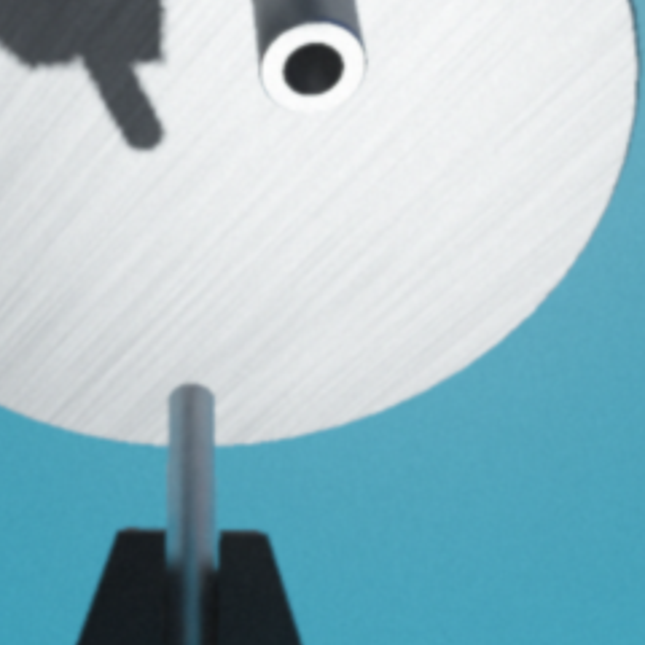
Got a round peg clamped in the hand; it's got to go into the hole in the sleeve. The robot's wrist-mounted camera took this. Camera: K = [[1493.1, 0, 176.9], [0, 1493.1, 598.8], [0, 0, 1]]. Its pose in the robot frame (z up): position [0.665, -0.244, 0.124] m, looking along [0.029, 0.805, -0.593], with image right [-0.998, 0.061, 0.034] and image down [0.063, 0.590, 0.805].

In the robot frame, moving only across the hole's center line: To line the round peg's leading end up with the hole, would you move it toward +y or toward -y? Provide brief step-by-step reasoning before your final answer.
Move to the right ≈ 12.8 mm, along [-1.00, -0.05, 0.00]
Move away from the viewer ≈ -28.3 mm, along [-0.05, 1.00, 0.00]
y: 12.8 × -0.05 + -28.3 × 1.0 = -28.9 mm
=> -y
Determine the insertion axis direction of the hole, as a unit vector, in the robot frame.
[0.00, 0.00, -1.00]
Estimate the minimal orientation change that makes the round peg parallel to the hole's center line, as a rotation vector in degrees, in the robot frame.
[1, -3, 0]
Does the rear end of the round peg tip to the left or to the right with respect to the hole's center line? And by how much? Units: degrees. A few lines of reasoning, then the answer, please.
Tip at (191,395)
20 mm back along its center line: (190,569)
If it were straight, that would be at (201,567)
The difference has a component of 10.7 px to the left
At about 11.84 px/mm, that's 10.7 / 11.84 = 0.9 mm
Its rear end leans asin(0.9 / 20) = 3° that way, so its tip points to the right
=> left, 3°
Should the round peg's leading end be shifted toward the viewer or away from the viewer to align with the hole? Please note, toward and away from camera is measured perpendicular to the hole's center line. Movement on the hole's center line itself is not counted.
toward
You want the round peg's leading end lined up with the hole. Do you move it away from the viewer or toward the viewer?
toward
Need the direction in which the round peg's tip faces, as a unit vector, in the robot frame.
[-0.04, -0.01, -1.00]
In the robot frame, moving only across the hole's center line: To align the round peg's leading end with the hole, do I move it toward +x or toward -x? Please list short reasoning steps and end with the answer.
Move to the right ≈ 12.8 mm, along [-1.00, -0.05, 0.00]
Move away from the viewer ≈ -28.3 mm, along [-0.05, 1.00, 0.00]
x: 12.8 × -1.0 + -28.3 × -0.05 = -11.4 mm
=> -x
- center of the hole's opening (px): (313,69)
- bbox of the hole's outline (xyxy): [280, 40, 346, 98]
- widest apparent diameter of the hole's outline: 67 px
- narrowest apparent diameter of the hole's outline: 57 px
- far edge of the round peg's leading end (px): (193,407)
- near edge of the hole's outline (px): (311,40)
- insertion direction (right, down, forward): [-0.03, -0.80, 0.59]
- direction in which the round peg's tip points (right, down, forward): [0.01, -0.81, 0.58]
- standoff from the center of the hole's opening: 6.5 mm
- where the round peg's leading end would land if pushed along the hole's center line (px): (189,345)
